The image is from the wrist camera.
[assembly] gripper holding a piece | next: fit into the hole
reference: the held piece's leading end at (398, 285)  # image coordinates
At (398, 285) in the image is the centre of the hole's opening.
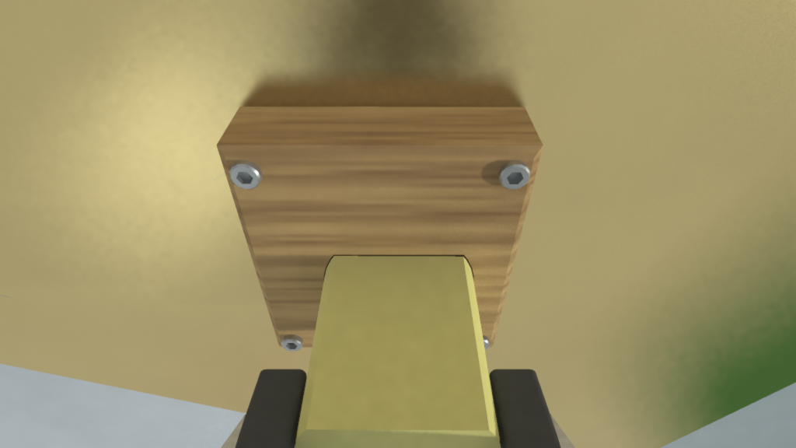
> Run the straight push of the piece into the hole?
Yes. It's lined up and straight, so slide it straight in.
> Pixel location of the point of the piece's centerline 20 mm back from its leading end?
(398, 353)
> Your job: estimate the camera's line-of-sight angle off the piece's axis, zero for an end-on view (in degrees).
49
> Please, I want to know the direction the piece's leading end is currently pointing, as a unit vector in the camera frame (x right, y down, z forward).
[0.01, -0.66, 0.75]
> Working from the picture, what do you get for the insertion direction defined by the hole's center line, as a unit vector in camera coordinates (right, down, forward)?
[0.00, -0.66, 0.75]
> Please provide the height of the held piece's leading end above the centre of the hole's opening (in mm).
0.2
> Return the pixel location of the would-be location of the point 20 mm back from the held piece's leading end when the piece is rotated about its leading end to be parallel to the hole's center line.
(398, 353)
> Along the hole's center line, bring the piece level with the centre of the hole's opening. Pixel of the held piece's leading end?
(398, 285)
